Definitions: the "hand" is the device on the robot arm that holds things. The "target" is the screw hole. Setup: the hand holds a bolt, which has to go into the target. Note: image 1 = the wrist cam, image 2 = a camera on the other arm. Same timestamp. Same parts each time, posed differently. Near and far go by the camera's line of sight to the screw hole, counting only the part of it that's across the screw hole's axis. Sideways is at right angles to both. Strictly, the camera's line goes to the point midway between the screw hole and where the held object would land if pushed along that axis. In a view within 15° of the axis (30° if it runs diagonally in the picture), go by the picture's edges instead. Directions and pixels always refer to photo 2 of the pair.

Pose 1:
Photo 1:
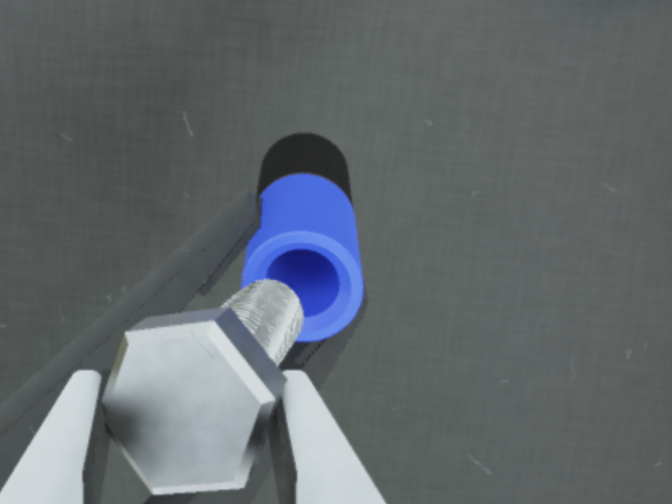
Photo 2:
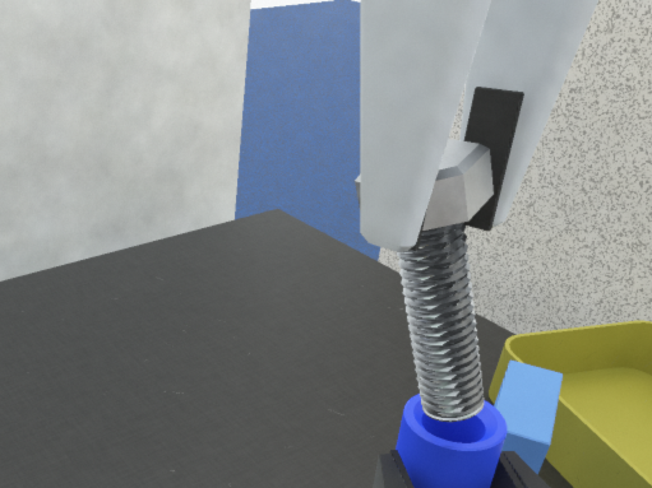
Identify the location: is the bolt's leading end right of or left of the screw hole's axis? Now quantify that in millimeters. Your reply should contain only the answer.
0.9 mm left

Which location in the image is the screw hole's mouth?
(455, 417)

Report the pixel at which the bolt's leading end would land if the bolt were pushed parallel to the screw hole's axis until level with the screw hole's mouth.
(446, 431)

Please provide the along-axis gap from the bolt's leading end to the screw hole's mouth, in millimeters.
6.7

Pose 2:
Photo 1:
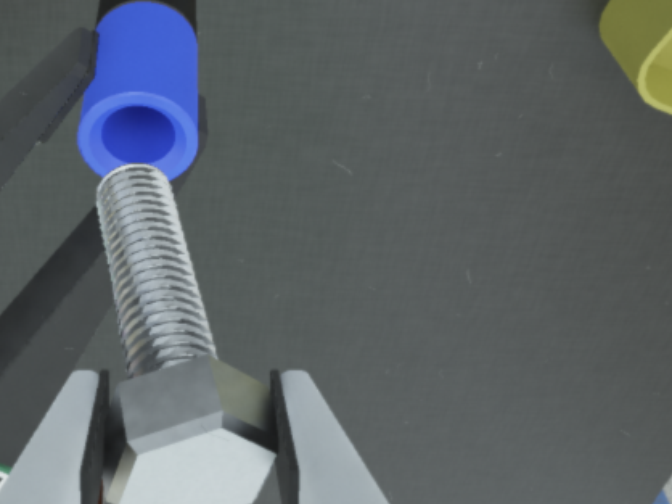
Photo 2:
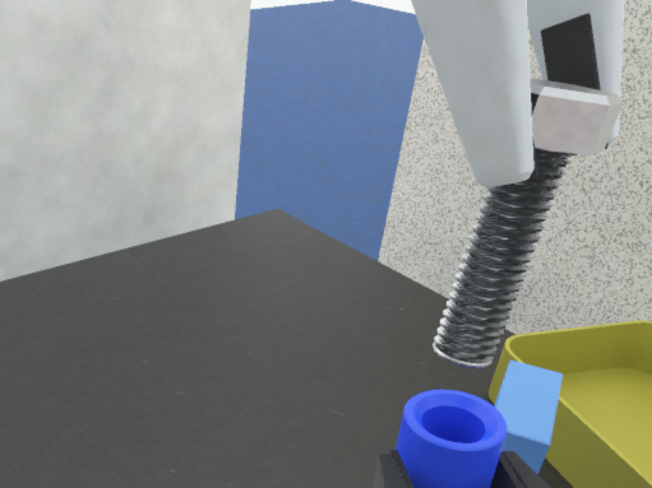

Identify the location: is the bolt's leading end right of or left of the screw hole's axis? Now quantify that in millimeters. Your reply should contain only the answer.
1.8 mm left

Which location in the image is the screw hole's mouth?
(455, 417)

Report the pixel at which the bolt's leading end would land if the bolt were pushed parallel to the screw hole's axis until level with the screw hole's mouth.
(446, 412)

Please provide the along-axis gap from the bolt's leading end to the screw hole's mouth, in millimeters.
14.7

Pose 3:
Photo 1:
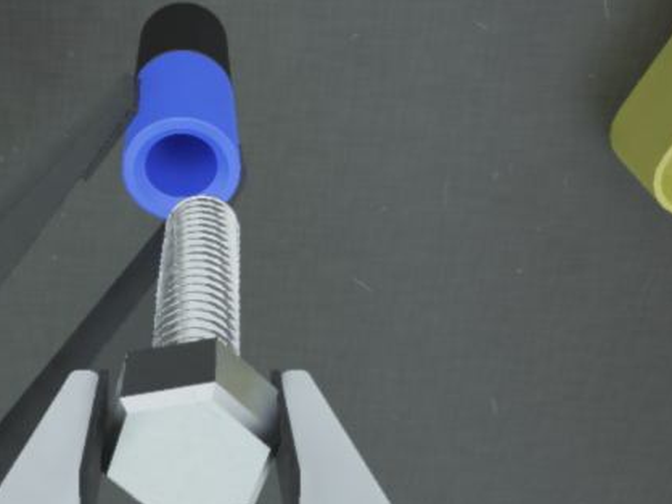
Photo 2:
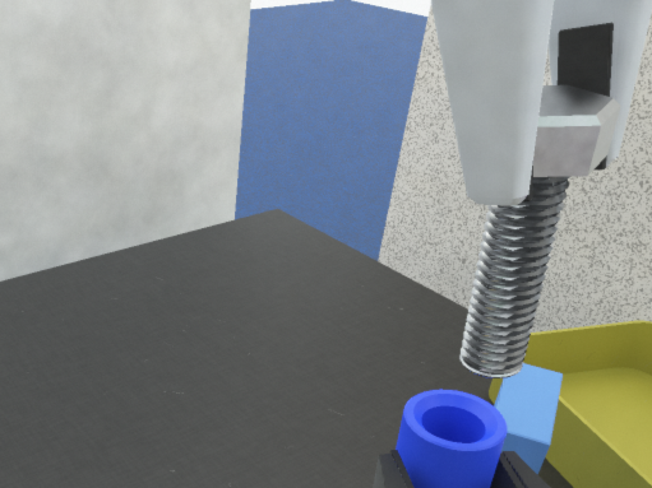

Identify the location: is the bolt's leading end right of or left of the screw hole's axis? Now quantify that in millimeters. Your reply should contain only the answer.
3.7 mm right

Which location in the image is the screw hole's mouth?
(455, 417)

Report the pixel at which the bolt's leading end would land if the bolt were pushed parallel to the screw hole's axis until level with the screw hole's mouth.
(475, 416)

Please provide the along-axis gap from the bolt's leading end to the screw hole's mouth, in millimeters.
13.6

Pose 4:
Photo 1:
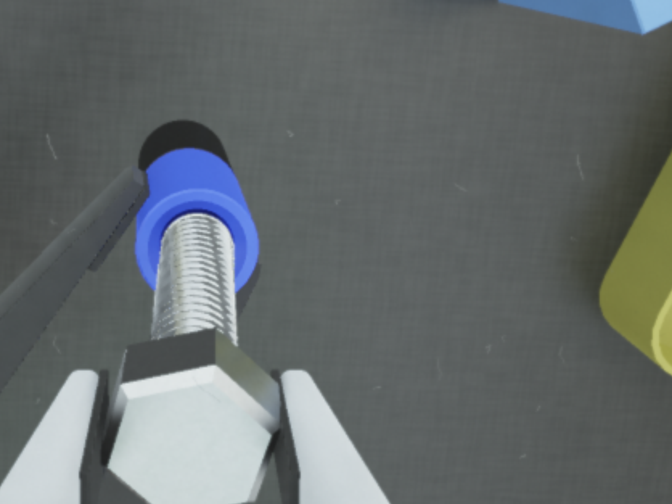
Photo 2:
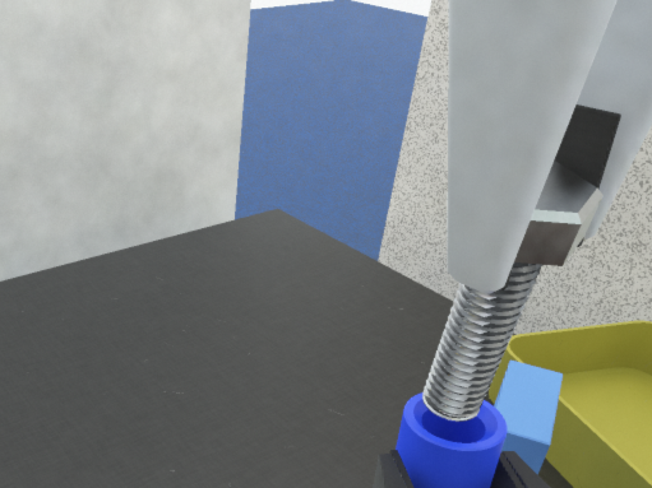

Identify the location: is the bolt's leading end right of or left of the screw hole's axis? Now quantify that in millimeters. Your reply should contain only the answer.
1.6 mm left

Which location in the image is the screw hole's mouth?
(455, 417)

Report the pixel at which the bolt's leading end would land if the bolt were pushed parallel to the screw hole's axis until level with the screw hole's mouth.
(447, 413)

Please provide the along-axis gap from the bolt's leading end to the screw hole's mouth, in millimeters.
3.0

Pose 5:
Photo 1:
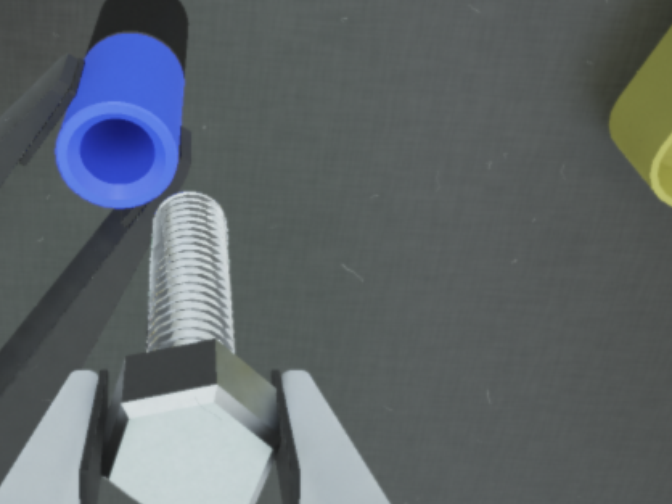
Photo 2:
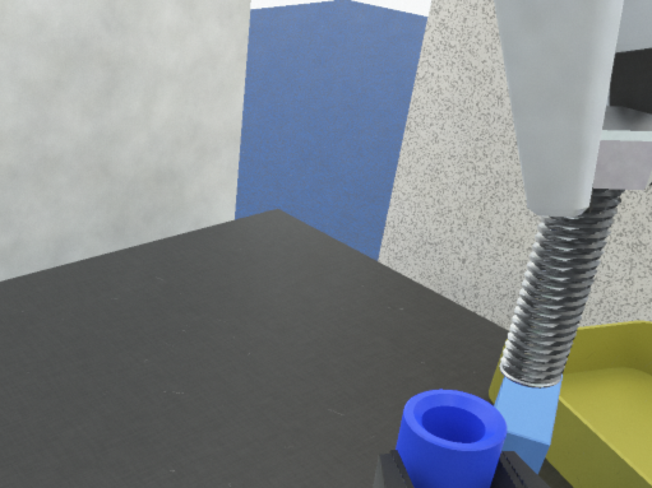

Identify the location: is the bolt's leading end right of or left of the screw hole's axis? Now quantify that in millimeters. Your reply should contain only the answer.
11.2 mm right

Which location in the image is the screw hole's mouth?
(455, 417)

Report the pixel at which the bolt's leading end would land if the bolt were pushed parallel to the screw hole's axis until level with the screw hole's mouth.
(517, 409)

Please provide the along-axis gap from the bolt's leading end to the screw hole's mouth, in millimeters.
9.2
